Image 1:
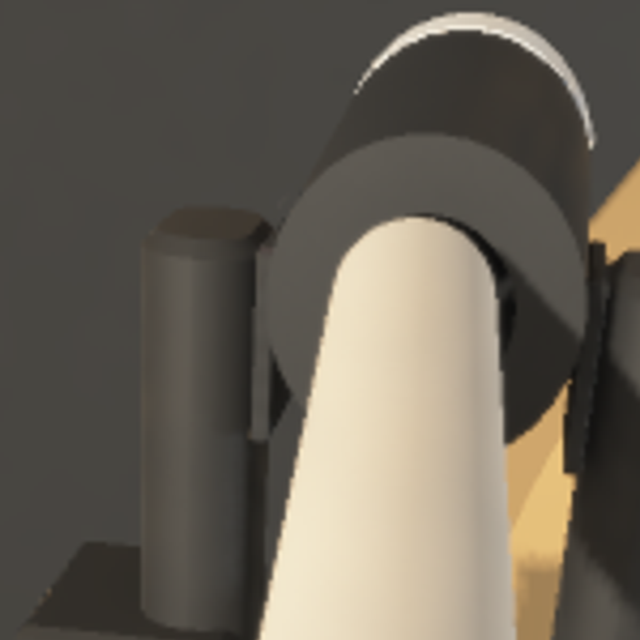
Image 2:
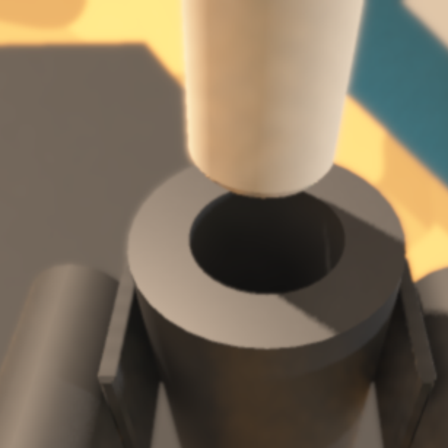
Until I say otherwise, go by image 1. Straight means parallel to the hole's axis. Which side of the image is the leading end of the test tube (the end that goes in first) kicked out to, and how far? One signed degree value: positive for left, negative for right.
3°
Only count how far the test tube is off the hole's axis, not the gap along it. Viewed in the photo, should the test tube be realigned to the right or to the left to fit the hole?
Right
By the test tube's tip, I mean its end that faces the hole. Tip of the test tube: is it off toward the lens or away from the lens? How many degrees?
Away from the lens, 2°
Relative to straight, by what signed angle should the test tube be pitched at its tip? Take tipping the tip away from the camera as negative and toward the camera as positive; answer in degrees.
+2°
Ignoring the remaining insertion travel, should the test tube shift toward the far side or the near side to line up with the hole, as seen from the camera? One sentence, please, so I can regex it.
It should shift toward the far side.
